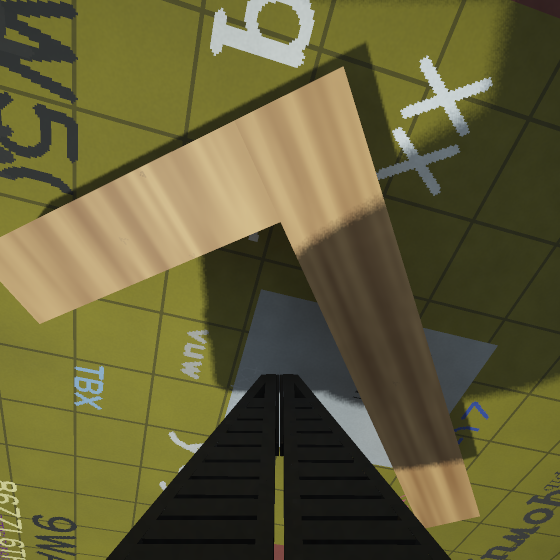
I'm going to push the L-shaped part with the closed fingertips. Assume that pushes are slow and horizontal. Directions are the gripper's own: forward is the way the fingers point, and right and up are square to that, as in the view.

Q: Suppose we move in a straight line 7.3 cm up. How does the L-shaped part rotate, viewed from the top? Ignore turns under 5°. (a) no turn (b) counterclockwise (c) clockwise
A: c

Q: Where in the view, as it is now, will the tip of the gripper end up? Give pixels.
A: (279, 98)

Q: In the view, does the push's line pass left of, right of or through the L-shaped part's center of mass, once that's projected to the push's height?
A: Left of it

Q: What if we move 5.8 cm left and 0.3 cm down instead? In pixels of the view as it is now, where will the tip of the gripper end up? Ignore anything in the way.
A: (84, 388)

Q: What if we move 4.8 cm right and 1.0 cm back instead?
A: (459, 408)

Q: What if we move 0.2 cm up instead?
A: (279, 376)

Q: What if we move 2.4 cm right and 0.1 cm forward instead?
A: (359, 379)
